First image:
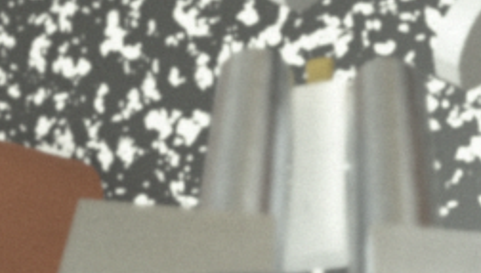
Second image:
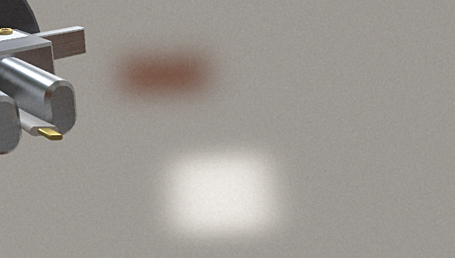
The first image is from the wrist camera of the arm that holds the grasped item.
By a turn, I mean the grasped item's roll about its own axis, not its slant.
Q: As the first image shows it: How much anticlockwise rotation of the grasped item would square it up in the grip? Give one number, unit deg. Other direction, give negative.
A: -17
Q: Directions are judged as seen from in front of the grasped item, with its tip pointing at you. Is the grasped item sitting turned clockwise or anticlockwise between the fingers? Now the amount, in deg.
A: 17° clockwise
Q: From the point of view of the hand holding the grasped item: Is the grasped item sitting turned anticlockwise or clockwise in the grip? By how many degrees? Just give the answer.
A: 17° anticlockwise
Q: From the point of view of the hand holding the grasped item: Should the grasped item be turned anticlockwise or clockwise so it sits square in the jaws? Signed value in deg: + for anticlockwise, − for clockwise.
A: -17
